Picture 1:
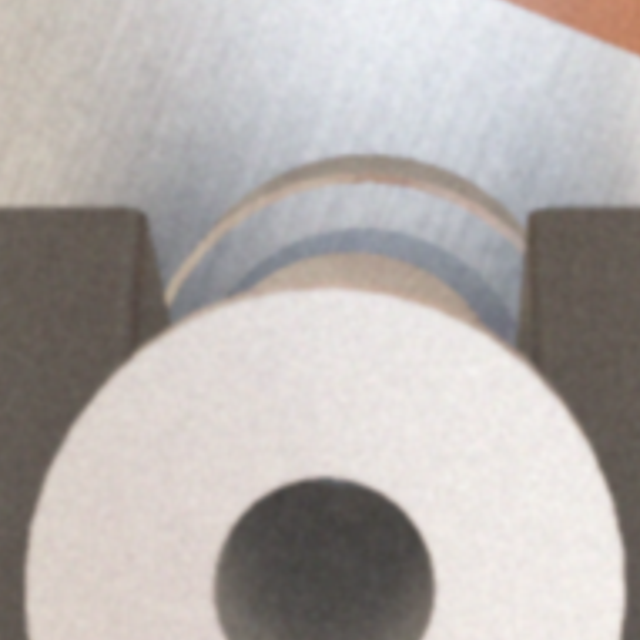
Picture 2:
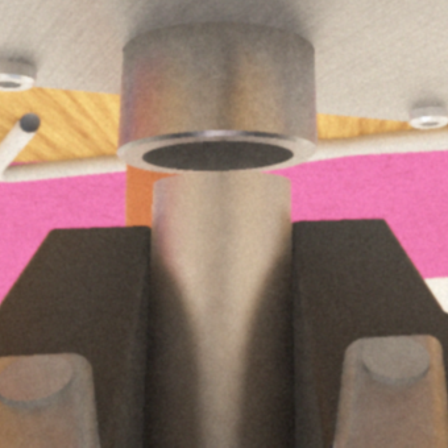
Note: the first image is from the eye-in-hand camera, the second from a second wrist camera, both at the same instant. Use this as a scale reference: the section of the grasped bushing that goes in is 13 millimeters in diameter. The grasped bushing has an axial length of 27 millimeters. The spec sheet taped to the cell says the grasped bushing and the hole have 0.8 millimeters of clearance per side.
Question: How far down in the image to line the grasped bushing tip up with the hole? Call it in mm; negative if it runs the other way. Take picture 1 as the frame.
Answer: 0
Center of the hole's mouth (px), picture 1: (362, 397)
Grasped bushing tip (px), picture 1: (351, 408)
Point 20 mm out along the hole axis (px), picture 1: (348, 511)
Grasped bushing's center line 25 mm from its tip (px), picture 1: (327, 569)
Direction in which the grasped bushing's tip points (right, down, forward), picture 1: [0.00, 0.00, 1.00]
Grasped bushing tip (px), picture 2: (222, 183)
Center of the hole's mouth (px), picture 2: (218, 157)
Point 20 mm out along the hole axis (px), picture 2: (215, 384)
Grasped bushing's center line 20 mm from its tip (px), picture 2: (220, 416)
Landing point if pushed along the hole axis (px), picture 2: (223, 157)
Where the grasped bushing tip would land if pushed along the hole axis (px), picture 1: (353, 396)
